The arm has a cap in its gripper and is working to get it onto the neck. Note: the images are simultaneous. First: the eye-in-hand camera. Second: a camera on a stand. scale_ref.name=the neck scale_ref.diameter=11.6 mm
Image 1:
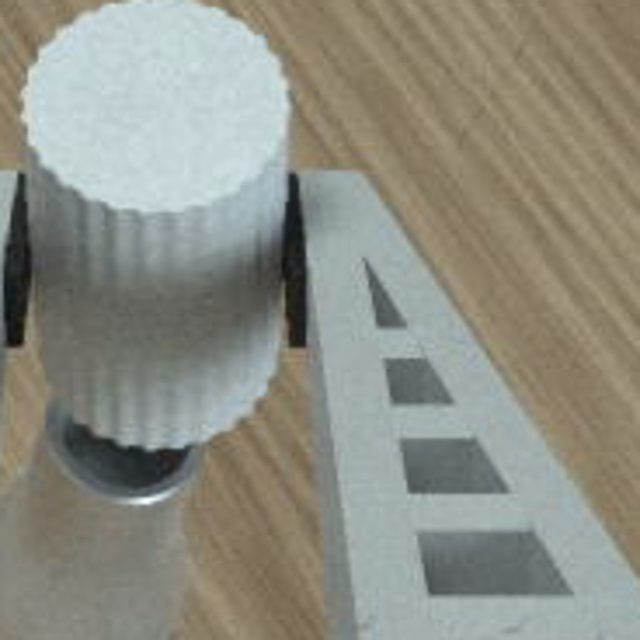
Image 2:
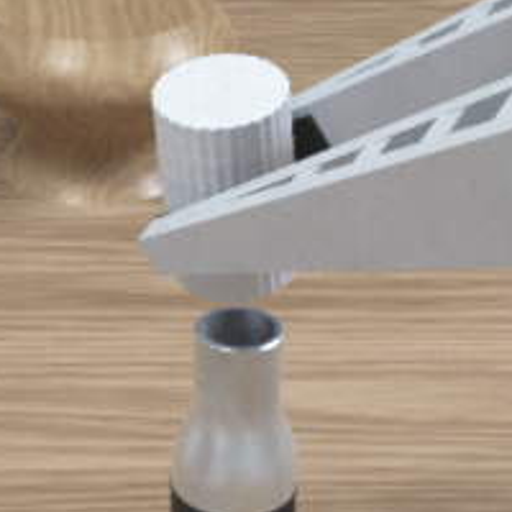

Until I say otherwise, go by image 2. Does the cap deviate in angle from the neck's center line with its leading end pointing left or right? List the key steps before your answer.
Leading end at (235, 261)
20 mm back along its center line: (224, 132)
If it were straight, that would be at (240, 118)
The difference has a component of 15.6 px left
At about 8.19 px/mm, that's 15.6 / 8.19 = 1.9 mm
Its upper end leans asin(1.9 / 20) = 5° that way, so its leading end points right
So: Right
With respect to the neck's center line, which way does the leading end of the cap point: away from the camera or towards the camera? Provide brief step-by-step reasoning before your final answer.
Leading end at (235, 261)
20 mm back along its center line: (224, 132)
If it were straight, that would be at (240, 118)
The difference has a component of 11.6 px towards the camera
At about 3.36 px/mm, that's 11.6 / 3.36 = 3.5 mm
Its upper end leans asin(3.5 / 20) = 10° that way, so its leading end points away from the camera
So: Away
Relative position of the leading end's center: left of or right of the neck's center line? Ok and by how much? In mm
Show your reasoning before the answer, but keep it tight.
Leading end at (235, 261), neck at (239, 327)
Gap along the axis ≈ 9.2 mm
Pushed straight on, it lands at (233, 323)
Its miss has a component of 6.3 px left
Scale that way ≈ 7.71 px/mm
Offset = 6.3 / 7.71 = 0.8 mm
So: Left, 0.8 mm
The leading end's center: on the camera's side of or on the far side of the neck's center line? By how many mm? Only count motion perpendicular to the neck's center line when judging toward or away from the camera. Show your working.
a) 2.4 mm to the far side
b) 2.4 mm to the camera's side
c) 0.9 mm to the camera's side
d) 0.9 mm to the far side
Image 2: leading end at (235, 261), neck at (239, 327)
Image 1: leading end at (158, 339), neck at (126, 425)
Let g be the gap along the axis, d the offset away from image 2's camera, and s the offset to the right in image 2
s ≈ -0.8 mm
In image 2 it looks 8.4 mm out along the axis: 0.86 g + 0.51 d = 8.4
In image 1 it looks 0.1 mm across the axis (right is positive): 0.73 d + 0.68 s = 0.1
Solving: g = 9.2 mm, d = 0.9 mm
So: d
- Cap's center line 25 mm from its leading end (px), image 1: (155, 111)
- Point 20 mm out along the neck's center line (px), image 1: (182, 264)
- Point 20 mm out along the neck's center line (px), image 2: (244, 189)
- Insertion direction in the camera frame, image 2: [0.00, 0.90, 0.44]
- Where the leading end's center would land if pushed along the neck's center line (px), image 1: (133, 411)
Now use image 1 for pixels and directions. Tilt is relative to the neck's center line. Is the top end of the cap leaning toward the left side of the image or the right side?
Left side
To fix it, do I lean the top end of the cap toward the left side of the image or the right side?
Right side
